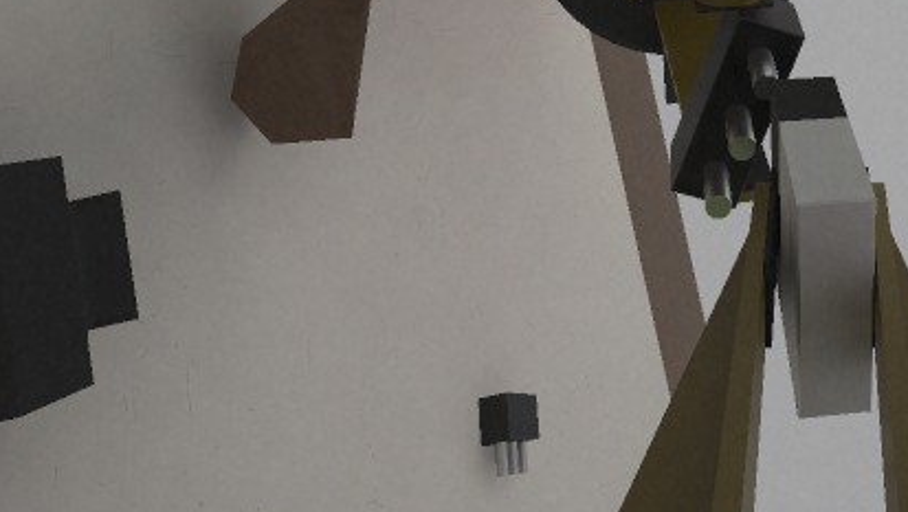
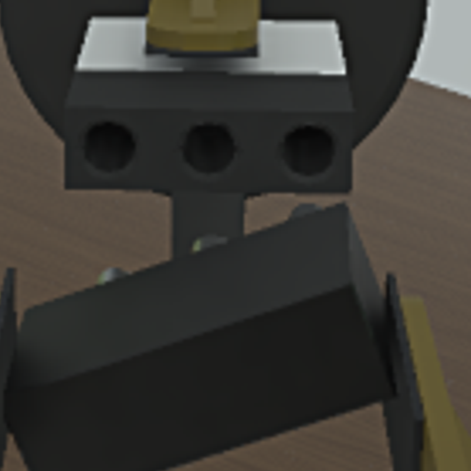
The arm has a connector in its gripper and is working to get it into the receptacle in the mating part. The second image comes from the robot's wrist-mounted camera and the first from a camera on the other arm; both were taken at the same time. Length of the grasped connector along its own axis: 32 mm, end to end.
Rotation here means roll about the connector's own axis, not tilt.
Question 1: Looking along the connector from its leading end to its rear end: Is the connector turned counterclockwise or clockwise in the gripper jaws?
clockwise

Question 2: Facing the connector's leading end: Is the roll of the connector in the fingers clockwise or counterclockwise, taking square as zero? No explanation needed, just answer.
clockwise
